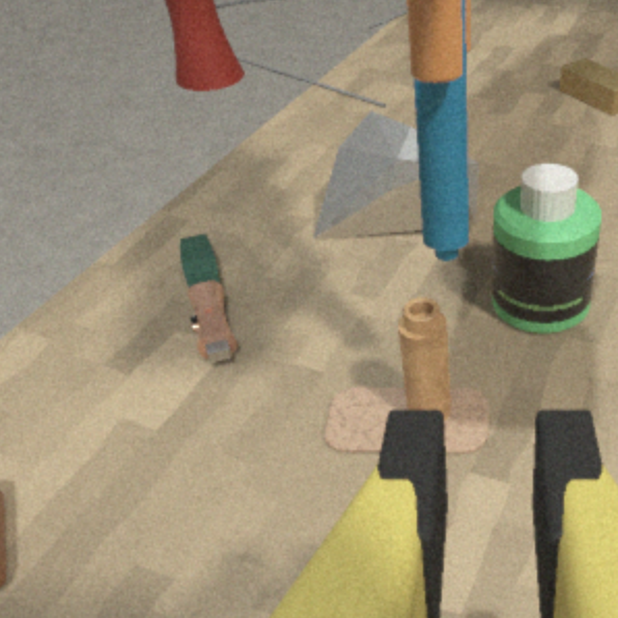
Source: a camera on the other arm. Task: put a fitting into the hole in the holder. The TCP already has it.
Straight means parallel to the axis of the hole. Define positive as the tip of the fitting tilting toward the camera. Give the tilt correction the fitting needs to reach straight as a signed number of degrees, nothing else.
-9

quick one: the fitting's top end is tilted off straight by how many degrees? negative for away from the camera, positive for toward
-9°

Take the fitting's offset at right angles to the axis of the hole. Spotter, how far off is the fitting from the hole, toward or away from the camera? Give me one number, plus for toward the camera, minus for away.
-5 mm

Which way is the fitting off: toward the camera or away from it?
Away from the camera, 5 mm.
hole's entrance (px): (421,308)
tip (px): (446,255)
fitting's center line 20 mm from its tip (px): (444,190)
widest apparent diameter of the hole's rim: 24 px
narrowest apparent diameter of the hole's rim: 15 px
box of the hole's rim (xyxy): [409, 300, 432, 315]
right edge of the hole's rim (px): (432,307)
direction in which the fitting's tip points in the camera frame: [0.00, 0.81, 0.58]
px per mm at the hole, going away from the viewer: 2.1
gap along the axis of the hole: 15 mm
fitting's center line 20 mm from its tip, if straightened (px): (443,195)
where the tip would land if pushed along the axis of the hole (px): (448,296)
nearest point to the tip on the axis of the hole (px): (417,267)
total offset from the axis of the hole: 10 mm
